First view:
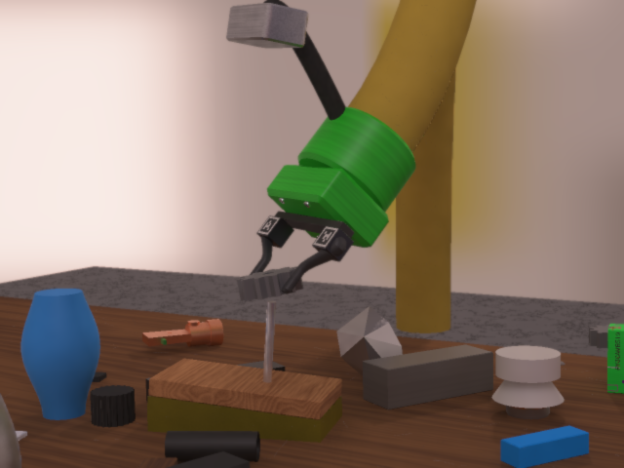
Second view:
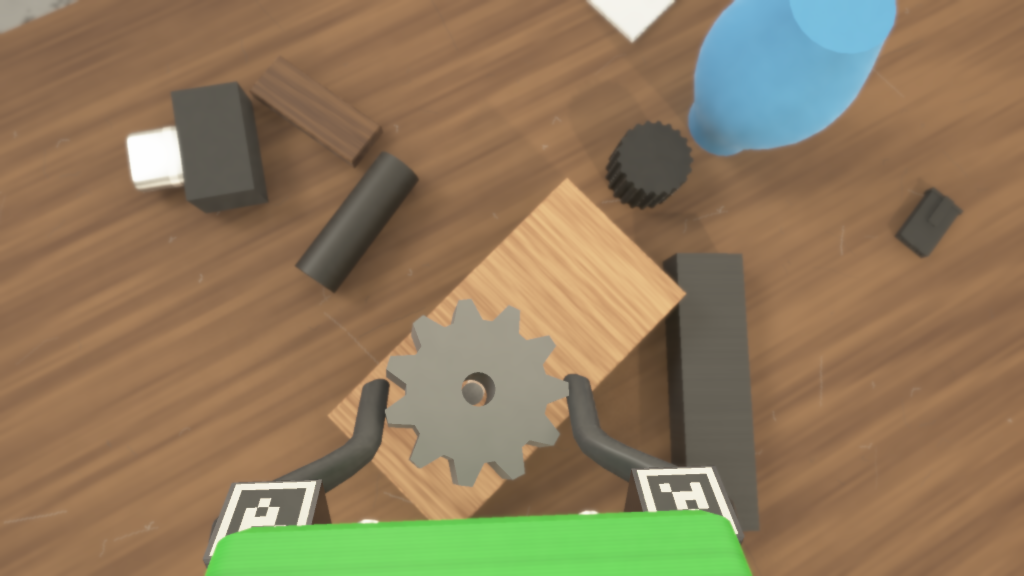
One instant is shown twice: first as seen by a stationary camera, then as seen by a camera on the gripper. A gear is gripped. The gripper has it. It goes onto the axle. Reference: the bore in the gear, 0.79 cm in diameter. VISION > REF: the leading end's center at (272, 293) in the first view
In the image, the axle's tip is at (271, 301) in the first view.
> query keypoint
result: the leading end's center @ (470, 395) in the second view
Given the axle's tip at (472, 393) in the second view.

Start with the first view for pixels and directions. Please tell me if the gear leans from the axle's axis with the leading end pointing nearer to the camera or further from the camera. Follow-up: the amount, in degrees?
Nearer, 3.6°
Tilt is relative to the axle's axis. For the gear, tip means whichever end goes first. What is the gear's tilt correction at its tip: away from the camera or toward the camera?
The tip needs 3.6° away from the camera.
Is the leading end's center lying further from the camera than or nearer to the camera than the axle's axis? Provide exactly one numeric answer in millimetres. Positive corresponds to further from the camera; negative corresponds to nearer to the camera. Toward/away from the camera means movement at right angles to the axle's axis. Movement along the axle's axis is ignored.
0.0
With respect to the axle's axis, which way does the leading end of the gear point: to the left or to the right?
Right
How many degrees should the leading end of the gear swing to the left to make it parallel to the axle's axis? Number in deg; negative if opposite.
+13.9
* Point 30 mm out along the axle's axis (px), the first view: (274, 257)
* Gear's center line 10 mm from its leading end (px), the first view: (269, 279)
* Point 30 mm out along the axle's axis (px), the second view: (466, 404)
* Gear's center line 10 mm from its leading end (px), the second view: (476, 391)
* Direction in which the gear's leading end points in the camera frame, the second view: [-0.19, 0.27, 0.94]
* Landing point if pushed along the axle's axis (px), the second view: (471, 394)
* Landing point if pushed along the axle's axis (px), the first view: (271, 301)
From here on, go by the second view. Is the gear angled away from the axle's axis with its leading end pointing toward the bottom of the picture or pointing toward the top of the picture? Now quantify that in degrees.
Down, 10.6°
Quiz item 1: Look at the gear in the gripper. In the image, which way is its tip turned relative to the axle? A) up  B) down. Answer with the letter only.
B
